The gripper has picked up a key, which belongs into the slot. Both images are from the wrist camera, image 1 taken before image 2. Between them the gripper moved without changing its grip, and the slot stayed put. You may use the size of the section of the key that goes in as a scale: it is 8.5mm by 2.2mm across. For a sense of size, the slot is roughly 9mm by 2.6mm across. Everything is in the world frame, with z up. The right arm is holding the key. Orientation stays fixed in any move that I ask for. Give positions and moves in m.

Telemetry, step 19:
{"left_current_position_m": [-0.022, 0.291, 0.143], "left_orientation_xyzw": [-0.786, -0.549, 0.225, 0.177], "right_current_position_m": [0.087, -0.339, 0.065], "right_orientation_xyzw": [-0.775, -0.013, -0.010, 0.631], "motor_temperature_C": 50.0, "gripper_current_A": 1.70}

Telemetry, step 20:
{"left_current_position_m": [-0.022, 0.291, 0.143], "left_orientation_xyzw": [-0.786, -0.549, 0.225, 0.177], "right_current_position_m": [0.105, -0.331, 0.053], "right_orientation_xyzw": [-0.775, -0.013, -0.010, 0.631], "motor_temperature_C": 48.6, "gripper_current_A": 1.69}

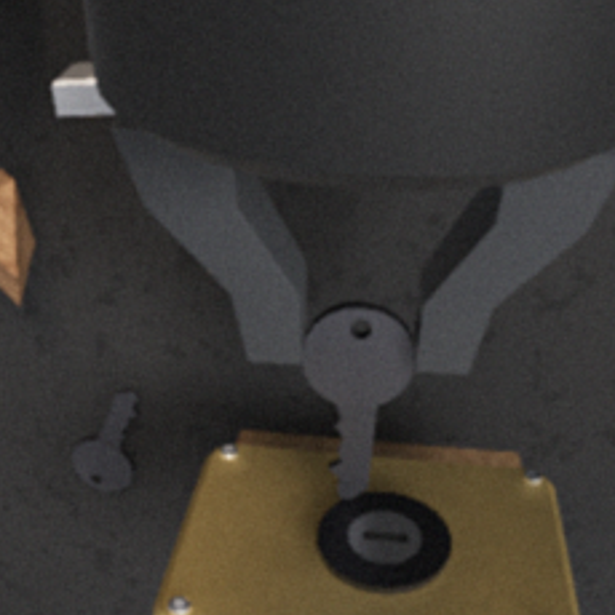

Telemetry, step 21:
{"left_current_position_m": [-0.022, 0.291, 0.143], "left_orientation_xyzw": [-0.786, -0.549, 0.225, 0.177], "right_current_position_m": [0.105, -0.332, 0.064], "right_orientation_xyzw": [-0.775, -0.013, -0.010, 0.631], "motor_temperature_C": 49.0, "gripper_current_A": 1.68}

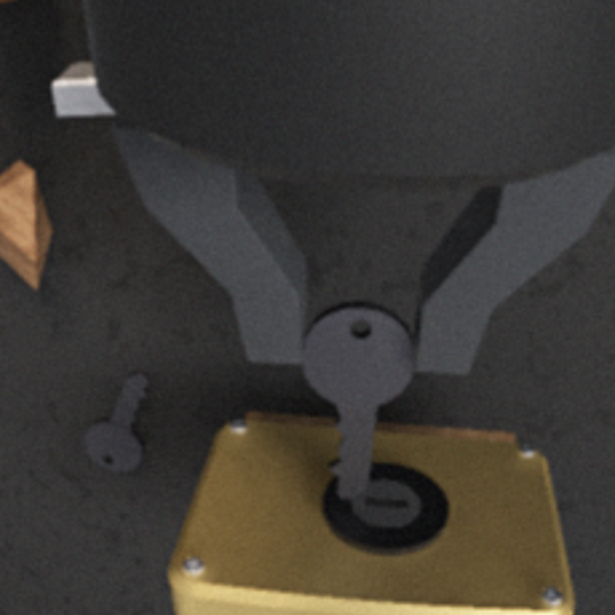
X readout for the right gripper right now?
0.105 m
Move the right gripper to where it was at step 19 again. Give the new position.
[0.087, -0.339, 0.065]
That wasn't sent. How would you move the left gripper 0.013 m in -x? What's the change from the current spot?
[-0.013, 0.000, 0.000]
